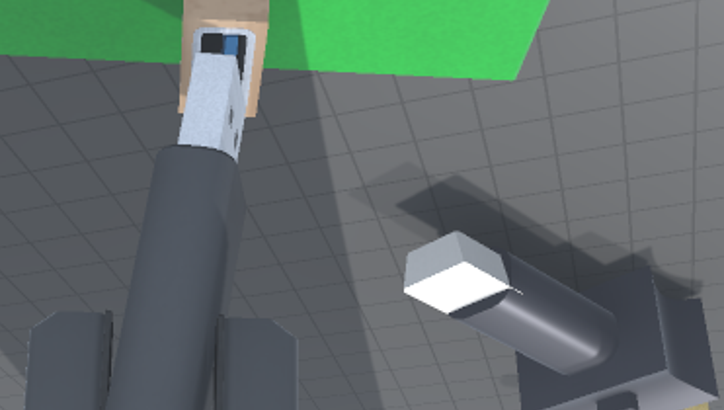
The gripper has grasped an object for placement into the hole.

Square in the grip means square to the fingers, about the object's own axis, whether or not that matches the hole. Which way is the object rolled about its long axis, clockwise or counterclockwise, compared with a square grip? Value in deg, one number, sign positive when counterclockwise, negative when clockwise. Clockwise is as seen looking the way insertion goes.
10
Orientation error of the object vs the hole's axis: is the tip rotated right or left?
right
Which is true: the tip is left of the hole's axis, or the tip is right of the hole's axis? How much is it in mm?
0.1 mm right
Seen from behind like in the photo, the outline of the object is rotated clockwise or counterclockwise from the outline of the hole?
counterclockwise
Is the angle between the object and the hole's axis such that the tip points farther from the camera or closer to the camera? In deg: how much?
9° closer
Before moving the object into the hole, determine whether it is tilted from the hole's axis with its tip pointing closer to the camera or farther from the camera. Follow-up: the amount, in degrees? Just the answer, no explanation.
9° closer
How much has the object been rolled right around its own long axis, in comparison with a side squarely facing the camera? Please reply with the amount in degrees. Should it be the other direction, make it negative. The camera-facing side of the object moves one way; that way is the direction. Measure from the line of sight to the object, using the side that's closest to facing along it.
-12
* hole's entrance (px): (221, 70)
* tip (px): (221, 81)
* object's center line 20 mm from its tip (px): (191, 245)
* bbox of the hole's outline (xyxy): [196, 32, 247, 105]
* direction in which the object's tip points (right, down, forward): [0.17, -0.94, 0.30]
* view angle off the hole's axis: 51°
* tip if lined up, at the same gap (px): (221, 80)
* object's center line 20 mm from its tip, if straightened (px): (218, 234)
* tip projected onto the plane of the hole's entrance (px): (222, 70)
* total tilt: 12°
